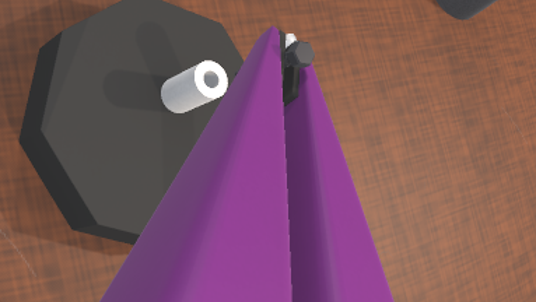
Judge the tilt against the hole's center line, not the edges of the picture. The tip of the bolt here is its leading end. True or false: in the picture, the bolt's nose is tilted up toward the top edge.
True
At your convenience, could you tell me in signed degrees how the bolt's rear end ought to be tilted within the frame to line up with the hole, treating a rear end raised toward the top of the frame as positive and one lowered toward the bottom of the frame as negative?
+3°
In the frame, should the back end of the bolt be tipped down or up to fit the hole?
up
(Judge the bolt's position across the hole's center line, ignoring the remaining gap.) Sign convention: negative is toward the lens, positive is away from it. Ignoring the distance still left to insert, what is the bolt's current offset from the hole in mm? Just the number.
-4.5
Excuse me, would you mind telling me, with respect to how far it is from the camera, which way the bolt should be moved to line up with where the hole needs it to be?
Farther from the camera
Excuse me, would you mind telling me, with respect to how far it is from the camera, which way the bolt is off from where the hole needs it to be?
Too near the camera
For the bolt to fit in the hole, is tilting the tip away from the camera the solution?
No
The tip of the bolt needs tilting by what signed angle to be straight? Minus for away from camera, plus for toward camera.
+5°
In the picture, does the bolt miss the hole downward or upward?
It misses downward in the picture.
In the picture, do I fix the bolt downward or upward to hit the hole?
Fix it upward in the picture.
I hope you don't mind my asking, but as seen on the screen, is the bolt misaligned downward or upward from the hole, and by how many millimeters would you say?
Downward, 2.1 mm
